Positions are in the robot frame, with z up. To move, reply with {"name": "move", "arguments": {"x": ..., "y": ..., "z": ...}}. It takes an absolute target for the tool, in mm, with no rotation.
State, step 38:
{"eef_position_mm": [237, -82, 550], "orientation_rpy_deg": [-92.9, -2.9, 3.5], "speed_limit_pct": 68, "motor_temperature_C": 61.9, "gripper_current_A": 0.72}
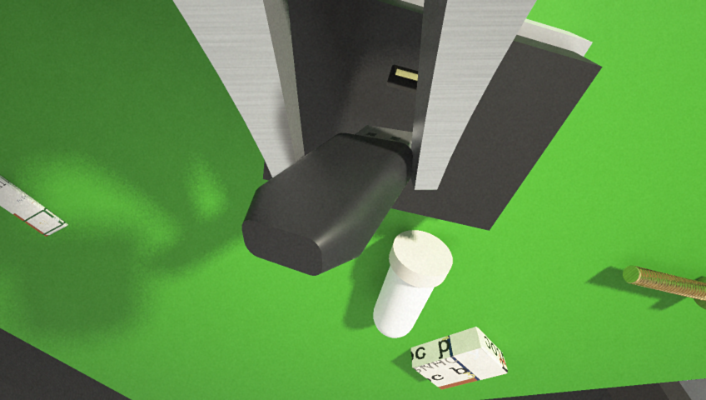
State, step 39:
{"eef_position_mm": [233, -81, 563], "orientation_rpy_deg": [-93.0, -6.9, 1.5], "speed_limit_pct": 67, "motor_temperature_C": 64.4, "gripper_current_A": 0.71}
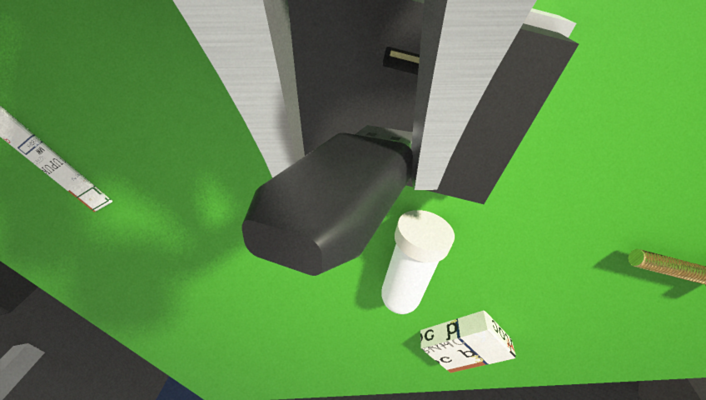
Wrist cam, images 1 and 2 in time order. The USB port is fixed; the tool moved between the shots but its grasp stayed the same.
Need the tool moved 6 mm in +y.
{"name": "move", "arguments": {"x": 233, "y": -75, "z": 563}}
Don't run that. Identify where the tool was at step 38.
[237, -82, 550]
